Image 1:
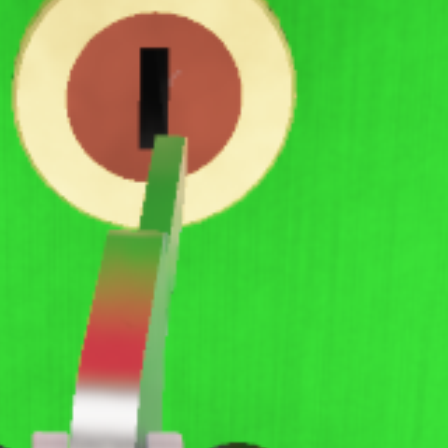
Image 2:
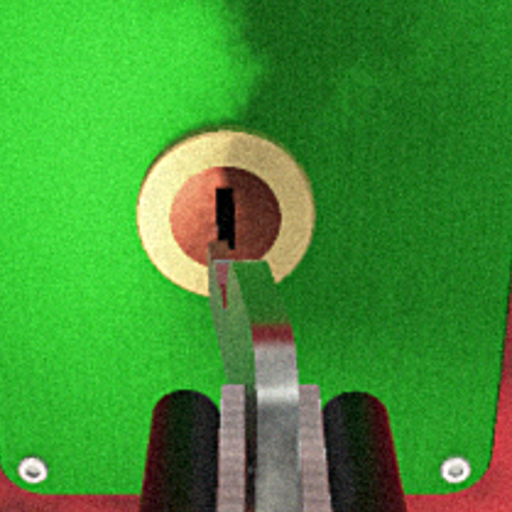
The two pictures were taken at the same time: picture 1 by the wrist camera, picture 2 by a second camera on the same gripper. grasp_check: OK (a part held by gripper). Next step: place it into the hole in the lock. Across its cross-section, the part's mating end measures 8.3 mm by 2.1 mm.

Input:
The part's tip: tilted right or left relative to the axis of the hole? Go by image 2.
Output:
left
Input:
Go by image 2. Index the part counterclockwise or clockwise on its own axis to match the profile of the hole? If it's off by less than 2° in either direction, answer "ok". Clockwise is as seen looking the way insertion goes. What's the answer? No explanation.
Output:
ok
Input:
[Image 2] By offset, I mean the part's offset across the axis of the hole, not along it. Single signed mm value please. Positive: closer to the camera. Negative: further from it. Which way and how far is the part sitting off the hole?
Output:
1
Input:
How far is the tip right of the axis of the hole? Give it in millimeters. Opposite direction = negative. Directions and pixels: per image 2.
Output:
-1
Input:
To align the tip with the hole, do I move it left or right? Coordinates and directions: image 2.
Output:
right
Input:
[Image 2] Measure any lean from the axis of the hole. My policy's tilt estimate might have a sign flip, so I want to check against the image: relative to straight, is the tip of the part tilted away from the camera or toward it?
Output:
The tip is tilted away from the camera.
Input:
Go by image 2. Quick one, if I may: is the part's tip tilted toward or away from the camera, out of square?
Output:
Away
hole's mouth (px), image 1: [153, 99]
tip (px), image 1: [171, 171]
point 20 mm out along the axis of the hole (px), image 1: [164, 182]
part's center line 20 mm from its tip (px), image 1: [150, 299]
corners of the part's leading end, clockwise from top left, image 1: [157, 155], [186, 156], [185, 187], [156, 186]
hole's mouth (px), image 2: [225, 219]
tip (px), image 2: [216, 261]
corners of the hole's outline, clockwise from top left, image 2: [215, 187], [234, 187], [235, 250], [216, 250]
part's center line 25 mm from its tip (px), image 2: [238, 344]
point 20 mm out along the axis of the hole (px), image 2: [222, 288]
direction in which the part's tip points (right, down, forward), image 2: [-0.09, -0.41, 0.91]
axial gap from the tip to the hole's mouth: 15 mm
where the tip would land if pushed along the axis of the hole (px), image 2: [219, 212]
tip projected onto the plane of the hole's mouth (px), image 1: [163, 110]
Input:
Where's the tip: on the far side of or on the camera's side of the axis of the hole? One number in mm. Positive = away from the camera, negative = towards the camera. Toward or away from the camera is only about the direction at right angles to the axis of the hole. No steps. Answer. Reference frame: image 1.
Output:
+1
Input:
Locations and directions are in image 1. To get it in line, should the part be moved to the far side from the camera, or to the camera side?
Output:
To the camera side, 1 mm.
